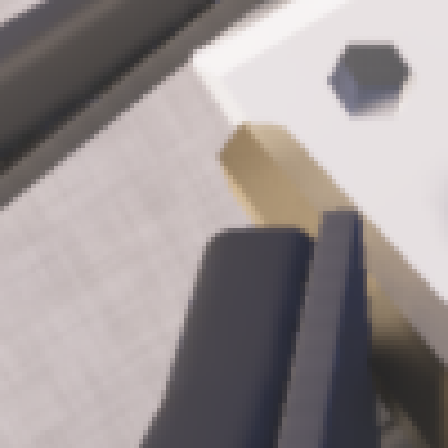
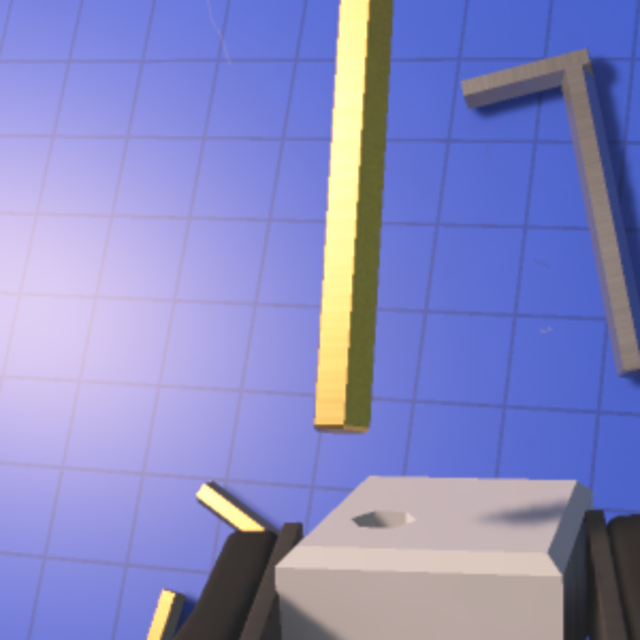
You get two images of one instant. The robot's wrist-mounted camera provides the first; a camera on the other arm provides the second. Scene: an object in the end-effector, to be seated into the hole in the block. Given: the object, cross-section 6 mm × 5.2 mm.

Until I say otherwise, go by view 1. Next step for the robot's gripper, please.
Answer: Tilt the object's back end 12° left and 14° away from the camera, pivoting on its tip. Turn it 10° counterclockwise, as seen from its back end. Shift the object 6.2 mm right and 4.1 mm towards the camera. Then push it straight in.
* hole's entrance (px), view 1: (371, 80)
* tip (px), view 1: (257, 158)
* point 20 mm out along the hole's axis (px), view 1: (346, 179)
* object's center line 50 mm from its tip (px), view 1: (402, 338)
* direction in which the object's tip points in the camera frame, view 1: [-0.27, -0.09, 0.96]
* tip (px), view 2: (341, 431)
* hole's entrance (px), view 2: (383, 519)
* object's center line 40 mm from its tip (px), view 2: (364, 31)
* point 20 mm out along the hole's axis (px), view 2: (376, 323)
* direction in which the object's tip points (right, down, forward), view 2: [-0.04, 0.99, -0.16]
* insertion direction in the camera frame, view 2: [0.01, 0.99, 0.16]
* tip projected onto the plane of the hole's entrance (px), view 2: (345, 539)
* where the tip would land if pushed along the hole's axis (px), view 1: (275, 107)
